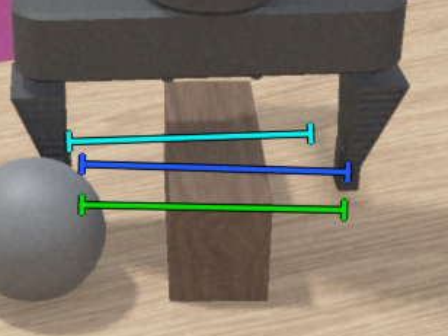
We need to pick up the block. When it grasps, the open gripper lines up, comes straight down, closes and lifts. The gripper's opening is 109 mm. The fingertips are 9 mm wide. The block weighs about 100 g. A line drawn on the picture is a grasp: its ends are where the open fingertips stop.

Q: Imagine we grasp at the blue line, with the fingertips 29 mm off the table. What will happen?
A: It's held firmly, and lifts cleanly.
